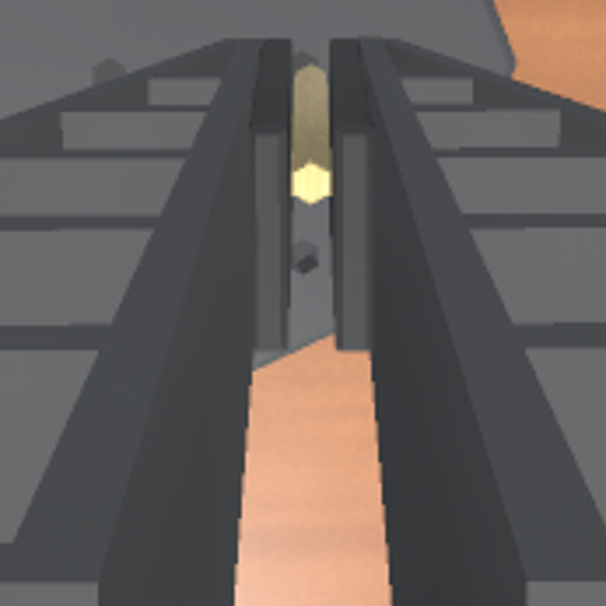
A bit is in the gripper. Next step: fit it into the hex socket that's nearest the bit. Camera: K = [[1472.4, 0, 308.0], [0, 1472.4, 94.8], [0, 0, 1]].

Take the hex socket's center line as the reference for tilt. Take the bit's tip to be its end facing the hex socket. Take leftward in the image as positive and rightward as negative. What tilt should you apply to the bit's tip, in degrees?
10°
